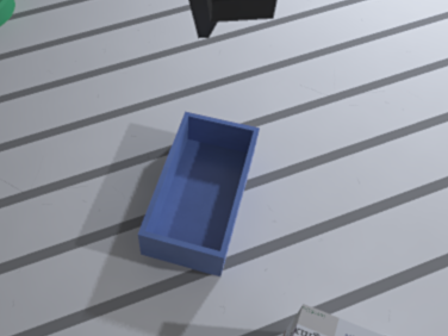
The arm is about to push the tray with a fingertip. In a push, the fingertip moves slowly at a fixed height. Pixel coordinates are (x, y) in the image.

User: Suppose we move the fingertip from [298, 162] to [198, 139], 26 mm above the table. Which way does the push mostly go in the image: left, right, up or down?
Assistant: left

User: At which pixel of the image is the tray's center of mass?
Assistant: [201, 192]

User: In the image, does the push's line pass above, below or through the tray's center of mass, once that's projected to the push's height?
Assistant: Above it

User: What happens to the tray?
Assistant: It slides, and turns counterclockwise by about 35° (seen from above).
